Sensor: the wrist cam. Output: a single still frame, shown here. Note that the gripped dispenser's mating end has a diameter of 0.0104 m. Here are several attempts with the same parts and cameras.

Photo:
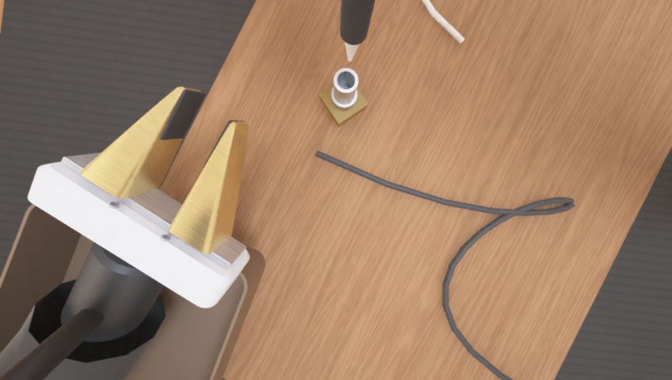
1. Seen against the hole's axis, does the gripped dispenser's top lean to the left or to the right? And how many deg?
0.0 deg
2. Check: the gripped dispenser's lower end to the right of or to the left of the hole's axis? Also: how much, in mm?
right, 1 mm
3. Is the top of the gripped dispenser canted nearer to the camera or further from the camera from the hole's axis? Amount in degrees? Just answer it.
0.0 deg
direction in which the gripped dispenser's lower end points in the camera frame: [-0.03, -0.01, 1.00]

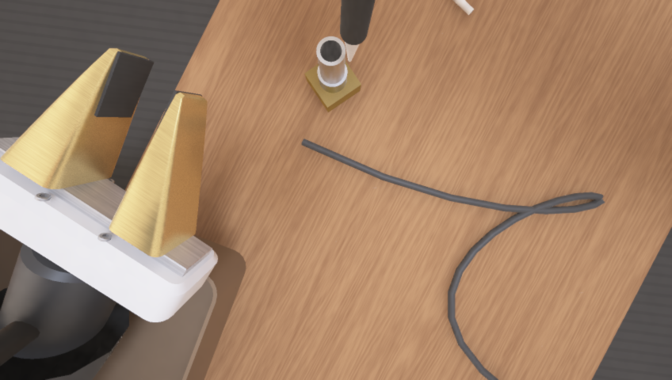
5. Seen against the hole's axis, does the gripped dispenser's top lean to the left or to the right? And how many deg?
right, 1.5 deg
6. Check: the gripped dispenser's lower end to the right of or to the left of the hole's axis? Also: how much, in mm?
right, 12 mm
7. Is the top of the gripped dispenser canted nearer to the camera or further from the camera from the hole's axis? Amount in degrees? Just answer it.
further, 0.1 deg
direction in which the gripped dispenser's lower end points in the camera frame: [-0.03, -0.01, 1.00]

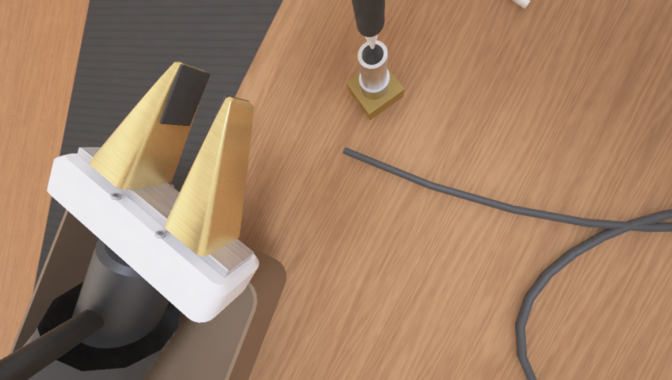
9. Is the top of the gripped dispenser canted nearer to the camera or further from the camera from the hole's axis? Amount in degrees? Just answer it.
nearer, 11.0 deg
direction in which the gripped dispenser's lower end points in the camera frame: [0.17, -0.12, 0.98]

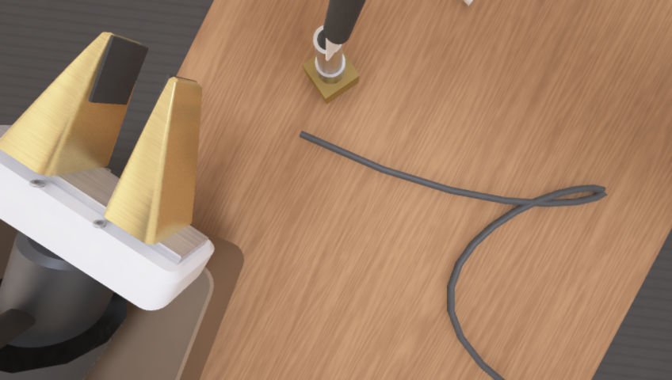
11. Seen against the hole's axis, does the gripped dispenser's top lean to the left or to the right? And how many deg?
right, 12.7 deg
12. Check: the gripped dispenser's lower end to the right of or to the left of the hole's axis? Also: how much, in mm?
left, 2 mm
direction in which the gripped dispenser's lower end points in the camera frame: [-0.21, -0.01, 0.98]

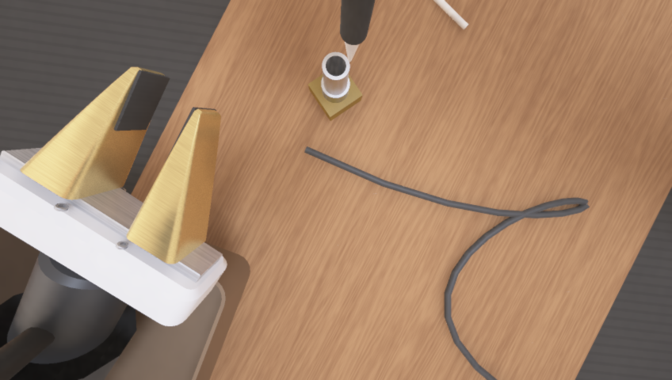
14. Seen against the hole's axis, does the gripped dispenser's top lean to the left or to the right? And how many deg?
0.0 deg
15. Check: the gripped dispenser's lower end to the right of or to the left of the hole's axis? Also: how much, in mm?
right, 8 mm
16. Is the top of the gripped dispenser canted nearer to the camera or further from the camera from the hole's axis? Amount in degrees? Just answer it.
0.0 deg
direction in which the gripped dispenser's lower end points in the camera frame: [-0.03, -0.01, 1.00]

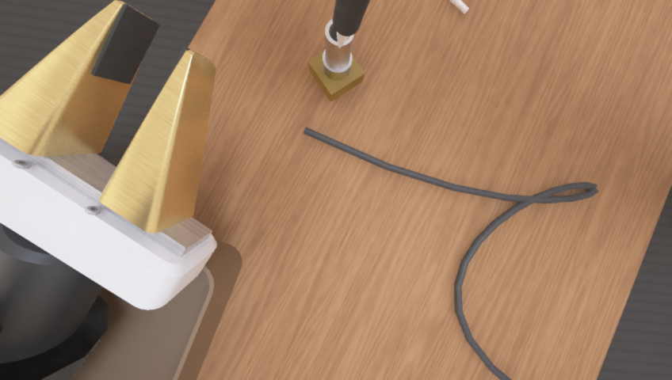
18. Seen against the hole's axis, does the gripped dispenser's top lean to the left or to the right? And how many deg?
right, 4.2 deg
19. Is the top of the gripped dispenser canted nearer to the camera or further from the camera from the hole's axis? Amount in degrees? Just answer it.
nearer, 10.5 deg
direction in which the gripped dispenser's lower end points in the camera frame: [-0.11, -0.13, 0.98]

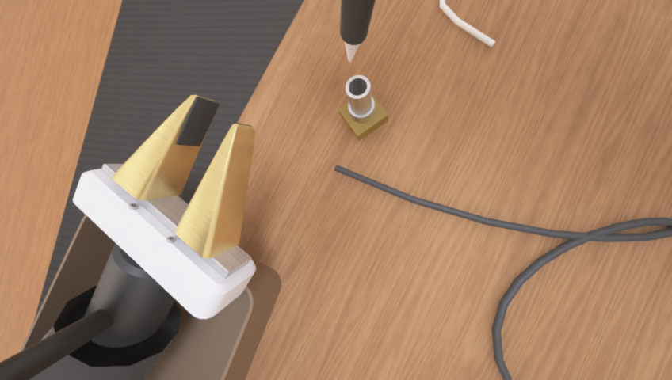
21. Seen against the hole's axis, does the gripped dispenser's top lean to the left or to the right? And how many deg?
right, 9.6 deg
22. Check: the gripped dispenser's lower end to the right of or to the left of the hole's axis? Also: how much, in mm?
left, 2 mm
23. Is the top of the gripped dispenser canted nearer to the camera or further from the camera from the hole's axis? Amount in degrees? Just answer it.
nearer, 10.9 deg
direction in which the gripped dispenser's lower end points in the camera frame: [-0.03, -0.01, 1.00]

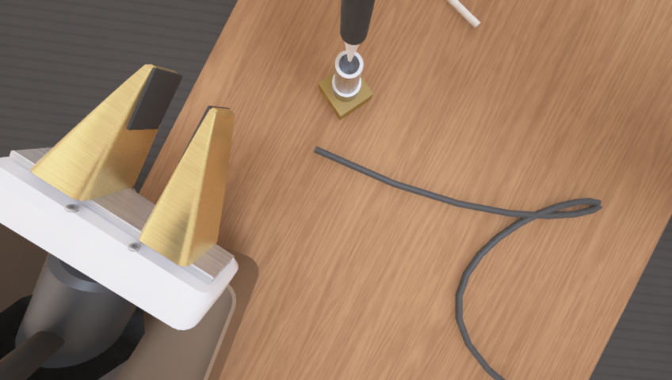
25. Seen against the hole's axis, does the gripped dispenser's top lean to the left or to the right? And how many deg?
0.0 deg
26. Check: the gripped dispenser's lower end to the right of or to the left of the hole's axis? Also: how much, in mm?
0 mm
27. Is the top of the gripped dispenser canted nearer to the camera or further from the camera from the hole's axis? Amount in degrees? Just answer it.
0.0 deg
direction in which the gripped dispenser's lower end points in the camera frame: [-0.03, -0.01, 1.00]
